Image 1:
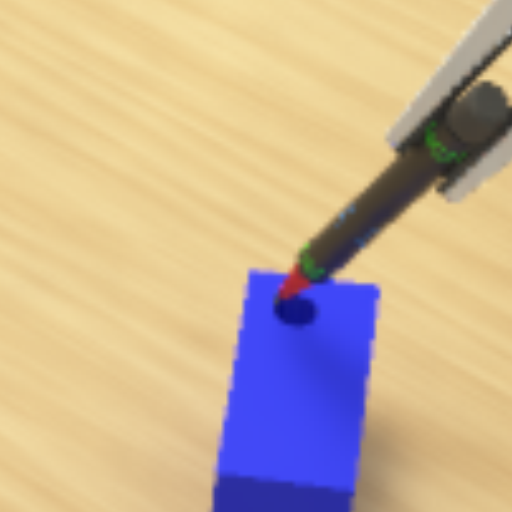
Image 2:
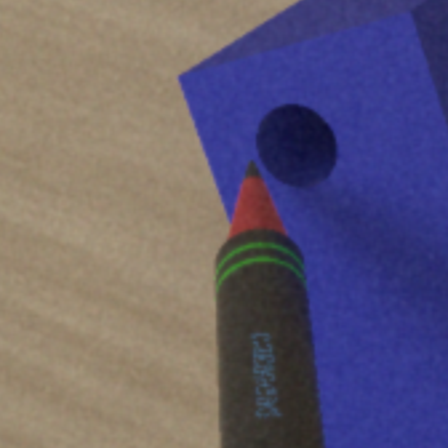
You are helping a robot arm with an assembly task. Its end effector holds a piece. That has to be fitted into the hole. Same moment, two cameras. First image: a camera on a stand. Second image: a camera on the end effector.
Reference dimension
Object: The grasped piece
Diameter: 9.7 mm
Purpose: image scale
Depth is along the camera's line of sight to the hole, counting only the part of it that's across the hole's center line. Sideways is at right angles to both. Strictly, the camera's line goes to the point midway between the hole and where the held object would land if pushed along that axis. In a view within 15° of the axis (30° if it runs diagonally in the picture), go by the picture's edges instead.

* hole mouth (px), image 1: (296, 310)
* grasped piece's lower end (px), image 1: (274, 302)
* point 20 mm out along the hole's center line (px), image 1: (303, 248)
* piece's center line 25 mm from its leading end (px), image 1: (319, 260)
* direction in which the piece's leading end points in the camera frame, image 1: [-0.33, 0.27, 0.90]
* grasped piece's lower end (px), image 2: (251, 163)
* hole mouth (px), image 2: (296, 146)
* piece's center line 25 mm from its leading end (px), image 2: (260, 279)
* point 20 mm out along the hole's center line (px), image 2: (222, 205)
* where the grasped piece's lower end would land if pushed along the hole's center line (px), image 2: (259, 158)
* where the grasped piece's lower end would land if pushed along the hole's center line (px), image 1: (273, 308)
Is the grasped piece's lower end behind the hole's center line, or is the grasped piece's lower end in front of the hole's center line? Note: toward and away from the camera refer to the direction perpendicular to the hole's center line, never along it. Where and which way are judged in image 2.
behind
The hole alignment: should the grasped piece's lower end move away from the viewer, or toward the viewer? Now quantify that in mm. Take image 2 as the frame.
5.0 mm toward
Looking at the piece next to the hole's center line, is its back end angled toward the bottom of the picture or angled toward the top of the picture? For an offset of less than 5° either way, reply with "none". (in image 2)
down
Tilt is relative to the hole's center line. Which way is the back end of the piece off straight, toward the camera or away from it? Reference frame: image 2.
Toward the camera, by 15°.
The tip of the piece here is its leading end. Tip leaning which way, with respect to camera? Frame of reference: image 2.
Away from the camera.
